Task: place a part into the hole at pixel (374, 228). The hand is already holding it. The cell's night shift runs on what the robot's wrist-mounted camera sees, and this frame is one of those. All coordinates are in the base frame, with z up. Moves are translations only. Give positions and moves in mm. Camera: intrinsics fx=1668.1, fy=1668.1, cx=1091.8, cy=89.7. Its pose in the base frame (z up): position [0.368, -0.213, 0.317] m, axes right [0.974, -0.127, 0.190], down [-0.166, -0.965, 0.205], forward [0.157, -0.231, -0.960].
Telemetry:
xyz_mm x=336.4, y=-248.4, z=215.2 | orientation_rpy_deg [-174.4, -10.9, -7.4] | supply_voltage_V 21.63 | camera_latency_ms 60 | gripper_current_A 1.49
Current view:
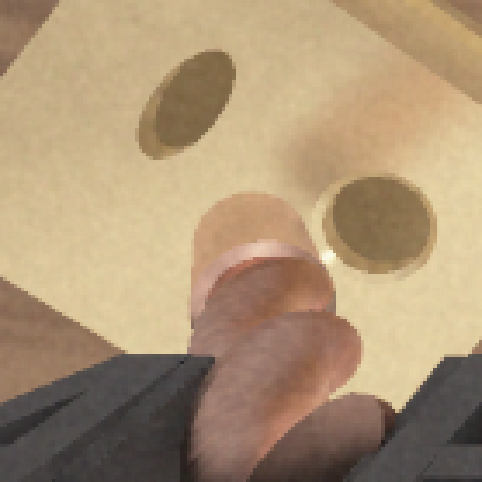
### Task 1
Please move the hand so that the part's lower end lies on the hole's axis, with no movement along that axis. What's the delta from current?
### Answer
x=9.5, y=-4.4, z=0.0
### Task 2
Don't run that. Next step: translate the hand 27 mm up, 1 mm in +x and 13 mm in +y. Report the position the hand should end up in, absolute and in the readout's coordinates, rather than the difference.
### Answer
x=337.4, y=-235.4, z=242.2
